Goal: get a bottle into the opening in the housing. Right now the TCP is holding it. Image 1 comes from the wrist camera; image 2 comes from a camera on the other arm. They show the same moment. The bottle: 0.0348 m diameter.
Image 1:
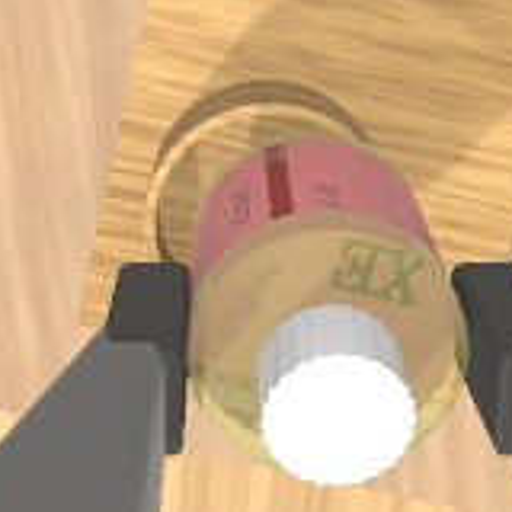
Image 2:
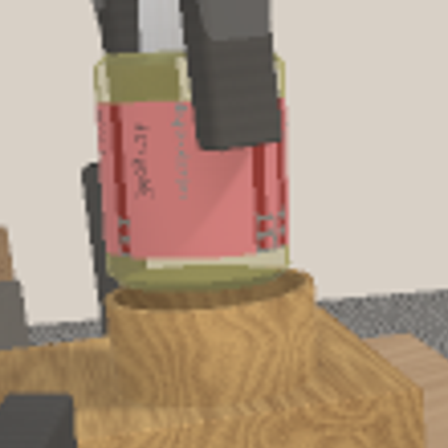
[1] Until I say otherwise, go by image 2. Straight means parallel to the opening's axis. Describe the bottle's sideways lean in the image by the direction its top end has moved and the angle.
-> Right, 3°
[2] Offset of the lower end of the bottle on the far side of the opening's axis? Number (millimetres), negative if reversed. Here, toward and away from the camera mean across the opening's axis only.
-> 5.5
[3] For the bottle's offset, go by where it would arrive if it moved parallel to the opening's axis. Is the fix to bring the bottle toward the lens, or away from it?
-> Toward the lens, 5.5 mm.
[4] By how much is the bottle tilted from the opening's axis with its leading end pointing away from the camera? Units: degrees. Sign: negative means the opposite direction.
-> -1
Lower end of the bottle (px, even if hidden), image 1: (306, 231)
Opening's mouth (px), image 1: (269, 226)
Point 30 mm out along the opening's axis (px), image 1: (277, 303)
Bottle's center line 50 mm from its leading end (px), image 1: (336, 406)
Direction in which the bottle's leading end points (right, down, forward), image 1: [0.00, -0.40, 0.91]
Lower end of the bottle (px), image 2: (199, 277)
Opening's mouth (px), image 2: (209, 287)
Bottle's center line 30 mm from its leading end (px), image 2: (191, 116)
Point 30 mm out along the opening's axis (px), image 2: (192, 124)
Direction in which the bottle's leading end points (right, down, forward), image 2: [0.03, 0.97, 0.25]
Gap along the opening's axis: 1.1 mm
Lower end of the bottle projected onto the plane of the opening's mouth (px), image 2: (200, 283)
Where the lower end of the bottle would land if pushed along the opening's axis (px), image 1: (306, 229)
